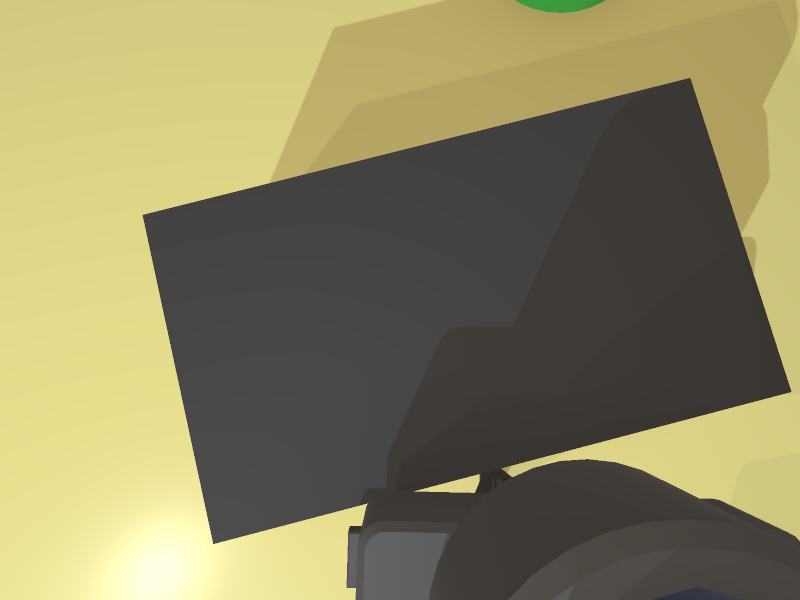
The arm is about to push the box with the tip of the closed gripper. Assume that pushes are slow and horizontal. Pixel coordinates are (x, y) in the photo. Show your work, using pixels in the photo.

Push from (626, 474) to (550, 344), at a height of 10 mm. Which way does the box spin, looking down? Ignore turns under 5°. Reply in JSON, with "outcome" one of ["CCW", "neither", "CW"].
Center of mass: (448, 312)
Looking along the push, its line passes 40 mm right of the center of mass.
Pushing on the right turns it counterclockwise.
Answer: {"outcome": "CCW"}
